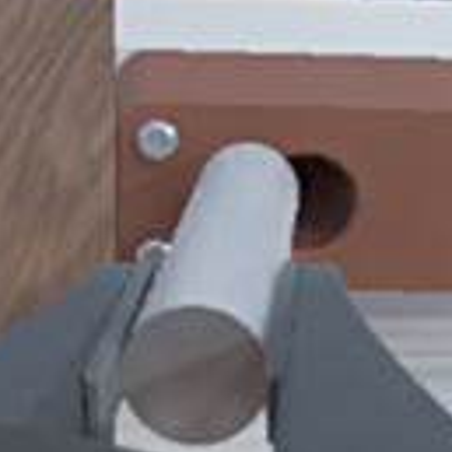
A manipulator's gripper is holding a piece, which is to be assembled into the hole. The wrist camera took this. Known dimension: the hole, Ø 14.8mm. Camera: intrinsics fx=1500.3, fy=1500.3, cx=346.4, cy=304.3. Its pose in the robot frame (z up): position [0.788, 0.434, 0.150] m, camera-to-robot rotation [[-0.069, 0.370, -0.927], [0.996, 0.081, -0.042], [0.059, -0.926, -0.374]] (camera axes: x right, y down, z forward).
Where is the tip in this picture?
[247, 192]
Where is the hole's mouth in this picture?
[305, 205]
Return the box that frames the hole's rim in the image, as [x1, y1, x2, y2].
[255, 157, 355, 252]
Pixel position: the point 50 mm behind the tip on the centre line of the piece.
[218, 297]
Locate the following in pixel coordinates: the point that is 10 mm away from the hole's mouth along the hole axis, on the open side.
[313, 228]
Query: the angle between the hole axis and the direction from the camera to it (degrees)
20 degrees
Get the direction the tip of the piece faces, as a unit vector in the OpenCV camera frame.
[0.00, -0.29, 0.96]
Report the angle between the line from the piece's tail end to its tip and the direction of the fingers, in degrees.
0 degrees
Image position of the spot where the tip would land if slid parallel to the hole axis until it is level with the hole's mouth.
[242, 170]
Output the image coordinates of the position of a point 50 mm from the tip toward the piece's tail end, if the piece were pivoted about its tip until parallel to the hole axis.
[285, 336]
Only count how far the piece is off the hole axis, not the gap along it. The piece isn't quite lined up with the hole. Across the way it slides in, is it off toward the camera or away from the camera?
toward
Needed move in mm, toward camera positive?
-8 mm
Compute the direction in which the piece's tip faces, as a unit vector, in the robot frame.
[-0.99, -0.06, -0.09]
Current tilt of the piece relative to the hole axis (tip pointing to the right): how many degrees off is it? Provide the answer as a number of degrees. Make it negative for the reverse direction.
6
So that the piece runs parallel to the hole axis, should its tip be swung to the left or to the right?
left
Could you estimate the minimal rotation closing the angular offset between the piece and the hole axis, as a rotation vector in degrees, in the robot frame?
[-1, 5, 8]
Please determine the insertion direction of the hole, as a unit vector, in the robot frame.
[-0.98, -0.21, 0.00]
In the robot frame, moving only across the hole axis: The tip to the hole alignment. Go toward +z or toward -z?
-z
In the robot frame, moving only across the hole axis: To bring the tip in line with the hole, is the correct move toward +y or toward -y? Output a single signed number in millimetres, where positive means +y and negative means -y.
9
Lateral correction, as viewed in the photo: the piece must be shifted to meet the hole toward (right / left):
Right
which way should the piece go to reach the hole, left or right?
right
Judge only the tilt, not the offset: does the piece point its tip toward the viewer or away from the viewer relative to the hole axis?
away
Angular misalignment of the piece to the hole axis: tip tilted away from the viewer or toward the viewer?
away
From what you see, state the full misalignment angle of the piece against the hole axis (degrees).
10 degrees
